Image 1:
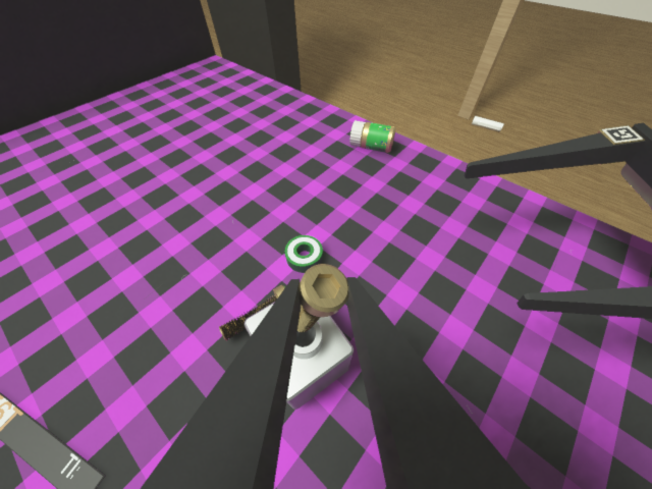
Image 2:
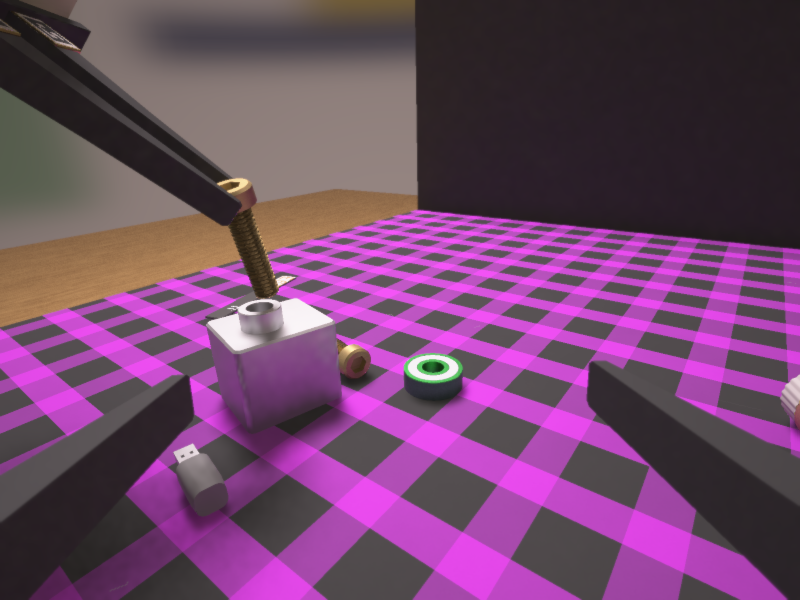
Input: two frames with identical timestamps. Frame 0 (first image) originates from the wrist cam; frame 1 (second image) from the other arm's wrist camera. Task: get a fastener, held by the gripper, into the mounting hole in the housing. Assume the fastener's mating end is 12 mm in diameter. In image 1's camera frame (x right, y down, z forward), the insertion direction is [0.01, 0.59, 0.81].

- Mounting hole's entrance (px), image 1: [303, 334]
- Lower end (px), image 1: [302, 321]
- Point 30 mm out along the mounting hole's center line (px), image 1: [298, 312]
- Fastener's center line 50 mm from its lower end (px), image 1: [324, 288]
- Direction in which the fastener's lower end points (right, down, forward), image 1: [-0.24, 0.48, 0.85]
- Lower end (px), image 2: [267, 292]
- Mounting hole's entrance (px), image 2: [259, 306]
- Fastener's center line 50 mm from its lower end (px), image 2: [230, 193]
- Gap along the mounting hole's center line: 7.2 mm
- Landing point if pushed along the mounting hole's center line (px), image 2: [269, 306]
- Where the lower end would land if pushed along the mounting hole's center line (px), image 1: [303, 325]
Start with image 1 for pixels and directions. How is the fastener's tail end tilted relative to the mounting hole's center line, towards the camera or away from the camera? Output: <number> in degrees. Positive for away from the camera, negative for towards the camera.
-10
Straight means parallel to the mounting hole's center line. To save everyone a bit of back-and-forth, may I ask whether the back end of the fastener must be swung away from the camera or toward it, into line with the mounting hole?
Away
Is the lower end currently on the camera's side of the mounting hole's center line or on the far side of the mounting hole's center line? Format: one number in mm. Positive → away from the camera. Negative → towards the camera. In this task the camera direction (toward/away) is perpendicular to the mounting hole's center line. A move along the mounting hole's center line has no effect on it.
4.7
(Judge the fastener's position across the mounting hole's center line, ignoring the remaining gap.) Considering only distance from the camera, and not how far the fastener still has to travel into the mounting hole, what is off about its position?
It is too far from the camera
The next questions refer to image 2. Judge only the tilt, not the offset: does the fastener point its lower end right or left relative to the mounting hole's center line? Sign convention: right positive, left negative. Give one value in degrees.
10
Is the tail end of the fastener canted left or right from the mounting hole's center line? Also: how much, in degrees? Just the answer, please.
Left, 10 degrees
